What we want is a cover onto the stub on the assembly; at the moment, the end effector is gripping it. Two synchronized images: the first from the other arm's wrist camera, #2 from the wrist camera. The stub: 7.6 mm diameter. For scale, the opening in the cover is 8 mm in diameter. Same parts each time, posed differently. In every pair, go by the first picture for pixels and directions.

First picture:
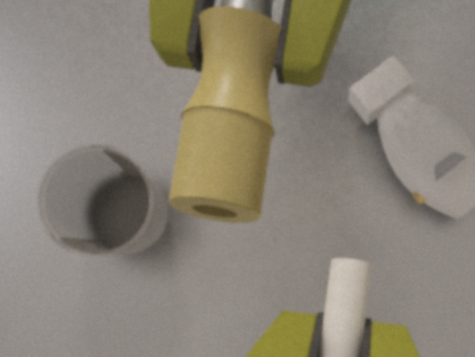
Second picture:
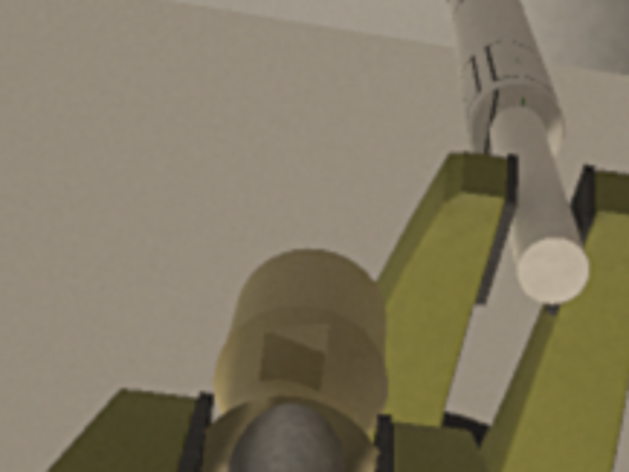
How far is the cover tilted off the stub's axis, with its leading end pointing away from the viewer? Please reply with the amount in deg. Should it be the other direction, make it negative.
0
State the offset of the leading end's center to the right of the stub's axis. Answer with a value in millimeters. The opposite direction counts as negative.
-25.8
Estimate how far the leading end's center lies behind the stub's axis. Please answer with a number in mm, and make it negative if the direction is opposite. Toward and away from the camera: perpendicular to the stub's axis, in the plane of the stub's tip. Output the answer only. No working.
-4.3
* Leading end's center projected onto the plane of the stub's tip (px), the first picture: [210, 237]

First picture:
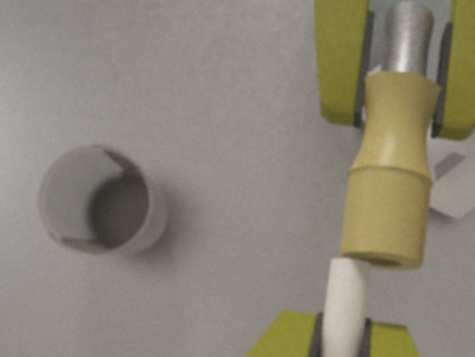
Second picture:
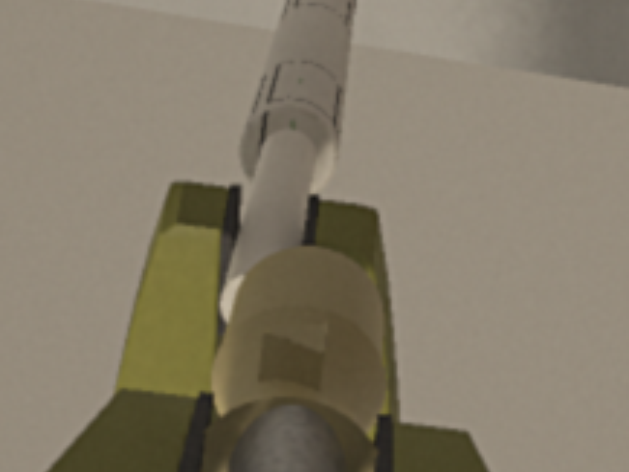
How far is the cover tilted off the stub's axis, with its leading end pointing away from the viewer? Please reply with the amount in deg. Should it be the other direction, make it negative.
0
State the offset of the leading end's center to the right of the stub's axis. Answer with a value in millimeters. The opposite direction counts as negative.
+5.5
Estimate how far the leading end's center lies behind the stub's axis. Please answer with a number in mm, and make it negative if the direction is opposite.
+0.1
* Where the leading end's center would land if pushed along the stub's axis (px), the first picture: [380, 266]
